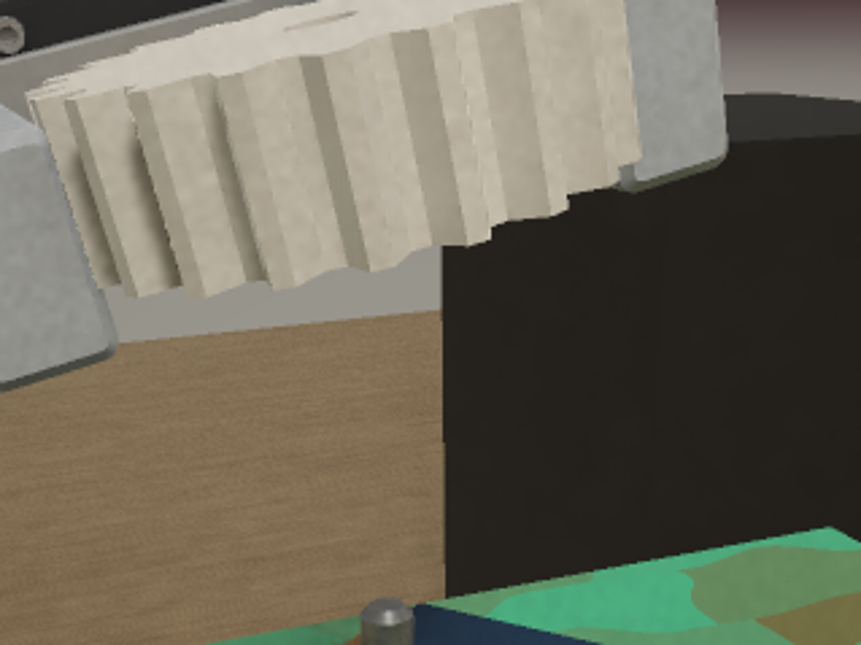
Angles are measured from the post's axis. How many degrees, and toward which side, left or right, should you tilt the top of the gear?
10.9 degrees, right
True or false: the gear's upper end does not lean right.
true
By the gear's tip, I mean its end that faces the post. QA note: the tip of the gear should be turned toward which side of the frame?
Left
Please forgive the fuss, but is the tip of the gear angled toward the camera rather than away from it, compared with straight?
No
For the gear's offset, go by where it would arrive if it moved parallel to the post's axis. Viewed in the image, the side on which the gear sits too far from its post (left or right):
Left
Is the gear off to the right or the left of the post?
It's off to the left.
